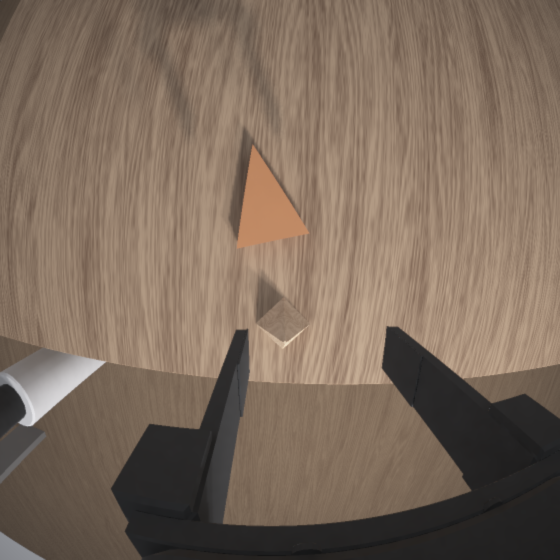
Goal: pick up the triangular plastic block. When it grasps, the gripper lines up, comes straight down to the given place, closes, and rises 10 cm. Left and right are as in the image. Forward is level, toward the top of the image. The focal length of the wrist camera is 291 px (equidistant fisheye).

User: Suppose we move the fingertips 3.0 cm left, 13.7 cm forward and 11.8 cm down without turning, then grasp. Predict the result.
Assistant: It's held firmly, and lifts cleanly.
